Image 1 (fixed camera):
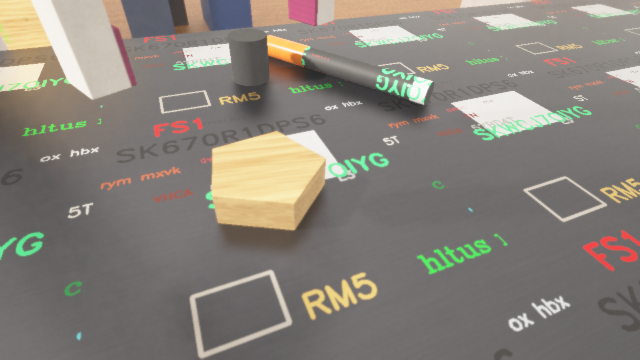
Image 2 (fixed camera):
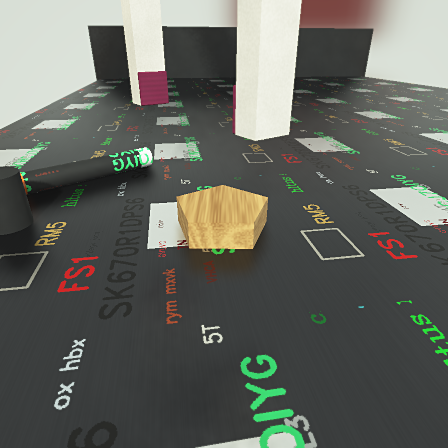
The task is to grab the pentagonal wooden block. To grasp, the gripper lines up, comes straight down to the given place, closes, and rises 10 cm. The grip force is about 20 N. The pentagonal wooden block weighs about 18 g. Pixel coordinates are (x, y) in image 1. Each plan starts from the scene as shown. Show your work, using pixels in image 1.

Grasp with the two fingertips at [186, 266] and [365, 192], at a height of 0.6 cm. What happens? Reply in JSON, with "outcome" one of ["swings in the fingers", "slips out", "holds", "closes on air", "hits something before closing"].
Way in: clear.
The fingers overlap it by 1.0 cm from their tips.
They meet a corner or a slope.
That's too steep for friction to hold.
Answer: {"outcome": "slips out"}

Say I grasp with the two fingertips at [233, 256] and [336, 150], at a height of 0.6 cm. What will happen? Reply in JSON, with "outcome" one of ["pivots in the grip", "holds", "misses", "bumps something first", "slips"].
Way in: clear.
The fingers overlap it by 1.0 cm from their tips.
Width at the pads: 4.2 cm
Once gripped, the pads press on it about 20° from head-on.
Weight: about 18 g
Center of mass: [266, 178], 1.7 cm horizontally from the middle of where it's gripped
The pads can hold that.
Answer: {"outcome": "holds"}
